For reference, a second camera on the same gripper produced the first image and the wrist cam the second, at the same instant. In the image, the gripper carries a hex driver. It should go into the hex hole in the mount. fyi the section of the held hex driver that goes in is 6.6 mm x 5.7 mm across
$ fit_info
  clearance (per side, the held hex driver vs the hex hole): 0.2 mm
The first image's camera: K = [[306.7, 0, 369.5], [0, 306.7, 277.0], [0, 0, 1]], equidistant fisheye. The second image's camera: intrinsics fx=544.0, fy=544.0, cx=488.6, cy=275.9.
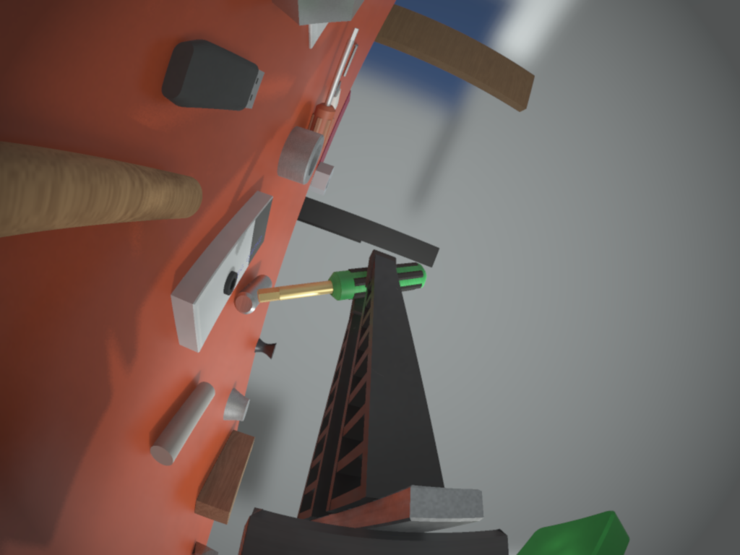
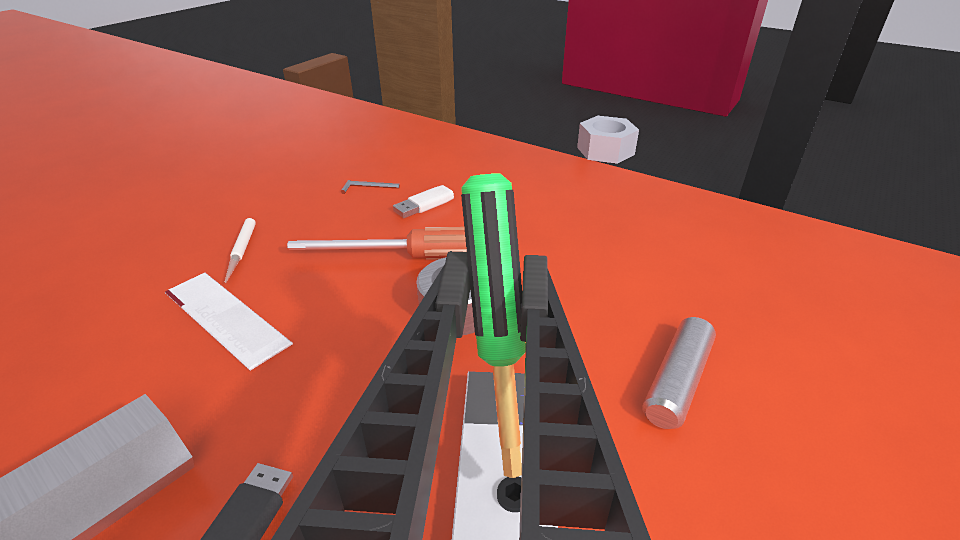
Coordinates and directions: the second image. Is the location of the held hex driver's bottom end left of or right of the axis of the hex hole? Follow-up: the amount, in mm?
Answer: left, 0.8 mm
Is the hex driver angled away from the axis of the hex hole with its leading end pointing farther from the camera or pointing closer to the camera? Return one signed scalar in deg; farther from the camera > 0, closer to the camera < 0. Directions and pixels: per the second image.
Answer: -30
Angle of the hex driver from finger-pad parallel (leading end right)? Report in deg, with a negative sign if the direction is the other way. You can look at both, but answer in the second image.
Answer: +8
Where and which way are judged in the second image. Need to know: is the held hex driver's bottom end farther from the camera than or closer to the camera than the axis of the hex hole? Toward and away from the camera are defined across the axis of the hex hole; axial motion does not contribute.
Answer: closer
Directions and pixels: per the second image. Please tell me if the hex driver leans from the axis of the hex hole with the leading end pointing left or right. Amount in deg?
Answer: right, 8 degrees
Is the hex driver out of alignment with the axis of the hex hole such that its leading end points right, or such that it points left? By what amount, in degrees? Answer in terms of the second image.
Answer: right, 8 degrees
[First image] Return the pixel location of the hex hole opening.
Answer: (232, 284)
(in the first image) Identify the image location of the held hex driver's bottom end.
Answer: (258, 296)
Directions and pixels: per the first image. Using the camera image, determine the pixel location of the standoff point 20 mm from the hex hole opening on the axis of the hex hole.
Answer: (270, 298)
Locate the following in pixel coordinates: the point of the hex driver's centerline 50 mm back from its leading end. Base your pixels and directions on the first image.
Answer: (355, 283)
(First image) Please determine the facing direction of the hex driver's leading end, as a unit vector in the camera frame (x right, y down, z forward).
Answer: [-0.89, 0.11, -0.45]
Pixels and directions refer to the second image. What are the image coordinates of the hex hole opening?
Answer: (514, 491)
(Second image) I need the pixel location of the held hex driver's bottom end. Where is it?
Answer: (513, 473)
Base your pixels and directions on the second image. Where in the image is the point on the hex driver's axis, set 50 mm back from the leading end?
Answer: (498, 319)
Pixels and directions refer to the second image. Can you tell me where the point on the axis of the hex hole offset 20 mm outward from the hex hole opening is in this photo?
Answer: (516, 456)
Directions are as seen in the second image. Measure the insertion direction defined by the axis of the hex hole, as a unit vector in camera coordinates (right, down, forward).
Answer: [0.00, 0.79, 0.61]
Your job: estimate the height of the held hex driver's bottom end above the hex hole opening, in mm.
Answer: 14.2 mm
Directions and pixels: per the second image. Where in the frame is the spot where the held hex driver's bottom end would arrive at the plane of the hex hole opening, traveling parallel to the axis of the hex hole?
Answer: (511, 498)
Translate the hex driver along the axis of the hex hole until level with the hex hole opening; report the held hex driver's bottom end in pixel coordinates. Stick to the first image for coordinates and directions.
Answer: (230, 285)
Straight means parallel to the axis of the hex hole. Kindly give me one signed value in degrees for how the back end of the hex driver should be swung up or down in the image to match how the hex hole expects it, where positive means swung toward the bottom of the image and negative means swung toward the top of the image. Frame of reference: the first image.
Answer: +27°
